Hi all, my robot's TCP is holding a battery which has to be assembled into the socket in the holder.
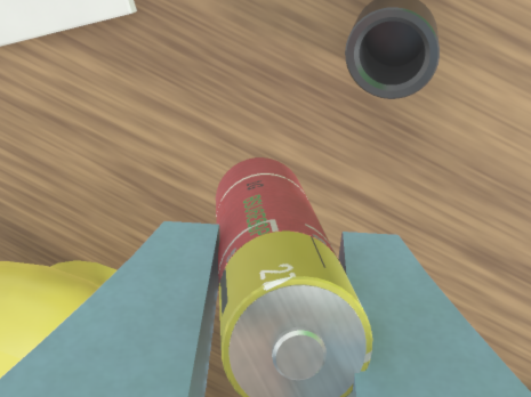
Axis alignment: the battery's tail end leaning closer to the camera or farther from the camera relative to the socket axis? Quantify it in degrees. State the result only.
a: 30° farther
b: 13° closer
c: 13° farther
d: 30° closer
b

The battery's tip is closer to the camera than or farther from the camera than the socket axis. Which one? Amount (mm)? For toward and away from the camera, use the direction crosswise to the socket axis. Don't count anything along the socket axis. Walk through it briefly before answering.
Leading end at (259, 199), socket at (391, 54)
Gap along the axis ≈ 54.3 mm
Pushed straight in, it lands at (308, 104)
Its miss has a component of 75.1 px farther from the camera
Scale that way ≈ 4.22 px/mm
Offset = 75.1 / 4.22 = 17.8 mm
So: 17.8 mm farther

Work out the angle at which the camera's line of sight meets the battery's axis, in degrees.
17

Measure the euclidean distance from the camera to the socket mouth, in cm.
15.9 cm

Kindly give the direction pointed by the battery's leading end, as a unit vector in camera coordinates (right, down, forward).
[-0.08, -0.20, 0.98]

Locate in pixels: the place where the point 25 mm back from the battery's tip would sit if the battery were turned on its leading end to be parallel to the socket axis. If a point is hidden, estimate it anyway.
(218, 278)
